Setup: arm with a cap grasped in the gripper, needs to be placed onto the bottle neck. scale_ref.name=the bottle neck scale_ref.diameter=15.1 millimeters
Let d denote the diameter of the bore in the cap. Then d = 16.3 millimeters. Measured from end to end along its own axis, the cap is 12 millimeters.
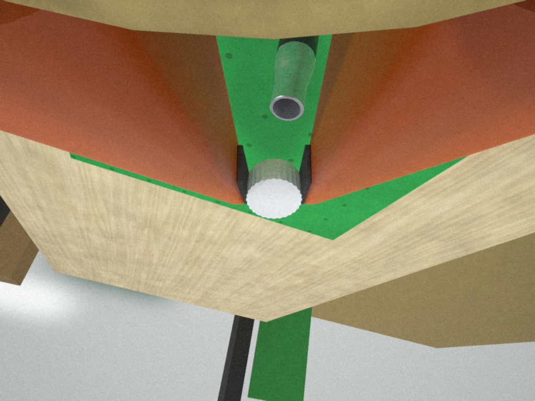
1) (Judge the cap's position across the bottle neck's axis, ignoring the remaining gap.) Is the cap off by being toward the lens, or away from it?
Away from the lens, 5.2 mm.
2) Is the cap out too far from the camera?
Yes
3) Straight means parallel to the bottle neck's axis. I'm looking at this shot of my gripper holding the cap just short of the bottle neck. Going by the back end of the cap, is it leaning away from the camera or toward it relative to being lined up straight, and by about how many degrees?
Toward the camera, 17°
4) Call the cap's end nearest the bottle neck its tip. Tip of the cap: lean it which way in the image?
Right
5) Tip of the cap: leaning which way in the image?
Left
